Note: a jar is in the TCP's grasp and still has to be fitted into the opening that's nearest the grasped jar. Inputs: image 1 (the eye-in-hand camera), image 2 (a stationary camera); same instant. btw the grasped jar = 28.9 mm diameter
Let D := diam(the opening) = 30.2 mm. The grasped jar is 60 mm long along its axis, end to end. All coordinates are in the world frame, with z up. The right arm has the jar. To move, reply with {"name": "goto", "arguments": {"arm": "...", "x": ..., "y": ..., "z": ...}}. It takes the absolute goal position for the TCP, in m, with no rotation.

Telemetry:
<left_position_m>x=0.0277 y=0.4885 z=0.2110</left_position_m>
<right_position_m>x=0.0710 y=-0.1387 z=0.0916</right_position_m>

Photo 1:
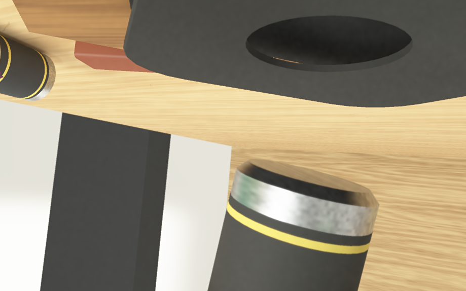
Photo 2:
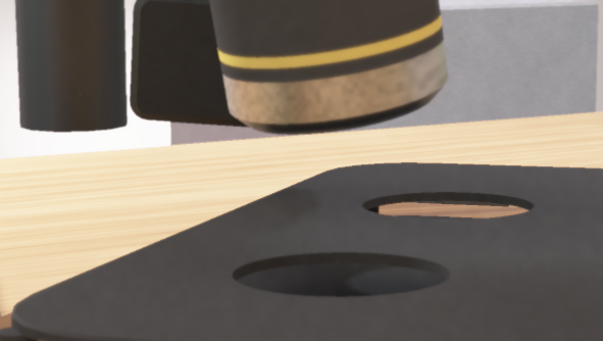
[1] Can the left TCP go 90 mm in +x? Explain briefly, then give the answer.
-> Now at x=0.0277 y=0.4885 z=0.2110
Move by x=0.0900 y=0.0000 z=0.0000
x: 0.0277 + 0.0900 = 0.1177
y: 0.4885 + 0.0000 = 0.4885
z: 0.2110 + 0.0000 = 0.2110
=> {"name": "goto", "arguments": {"arm": "left", "x": 0.1177, "y": 0.4885, "z": 0.2110}}

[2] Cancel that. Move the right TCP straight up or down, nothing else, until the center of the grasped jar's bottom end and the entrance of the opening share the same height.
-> {"name": "goto", "arguments": {"arm": "right", "x": 0.0710, "y": -0.1387, "z": 0.0679}}
